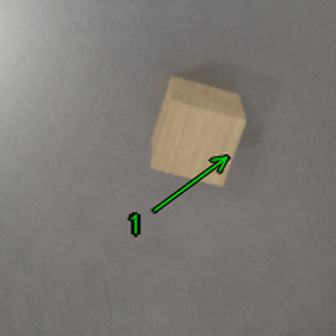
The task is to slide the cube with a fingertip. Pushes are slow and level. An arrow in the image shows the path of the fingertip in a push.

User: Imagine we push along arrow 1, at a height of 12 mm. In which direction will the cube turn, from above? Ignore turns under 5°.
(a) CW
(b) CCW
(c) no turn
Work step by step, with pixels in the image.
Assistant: The push goes from (154, 210) to (226, 157).
In the image, it goes mostly right.
The center of mass is at (196, 130). Projected to the push's height, it's at (195, 125).
The push's line passes below the center of mass.
Pushing right, below the center of mass, turns it counterclockwise.
Answer: b
